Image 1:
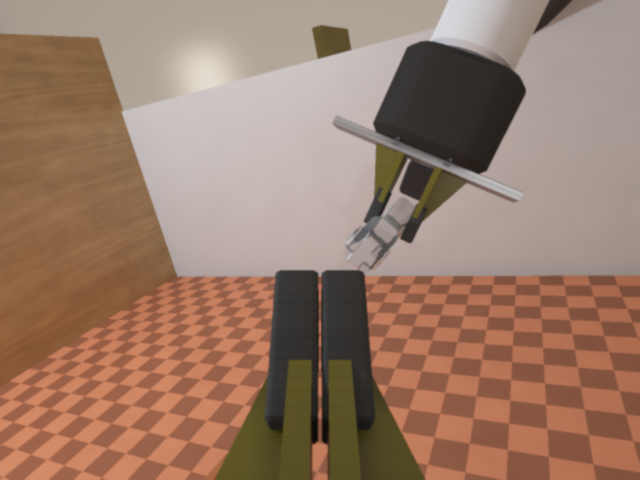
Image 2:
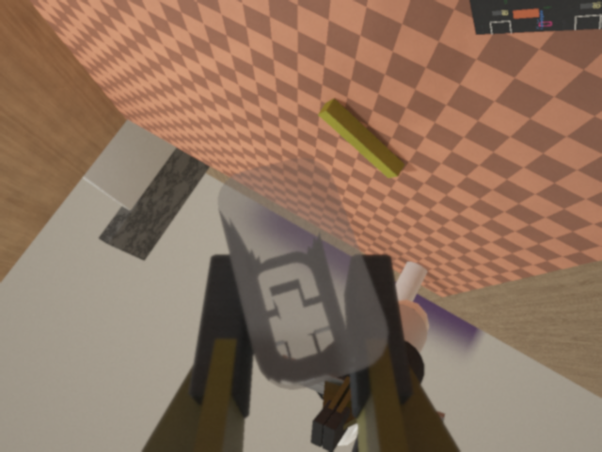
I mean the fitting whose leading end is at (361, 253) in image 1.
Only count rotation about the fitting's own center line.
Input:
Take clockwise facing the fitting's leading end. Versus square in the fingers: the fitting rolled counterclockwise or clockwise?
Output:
clockwise

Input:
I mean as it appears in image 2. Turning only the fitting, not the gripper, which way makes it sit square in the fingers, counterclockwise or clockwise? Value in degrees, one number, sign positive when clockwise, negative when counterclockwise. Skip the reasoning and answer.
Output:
17
